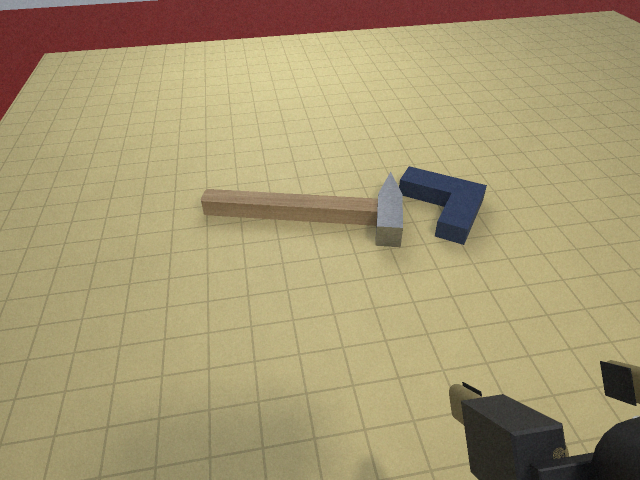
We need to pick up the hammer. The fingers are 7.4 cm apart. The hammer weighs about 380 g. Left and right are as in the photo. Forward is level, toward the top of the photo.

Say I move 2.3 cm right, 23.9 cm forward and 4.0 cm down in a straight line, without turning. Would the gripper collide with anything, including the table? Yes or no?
No
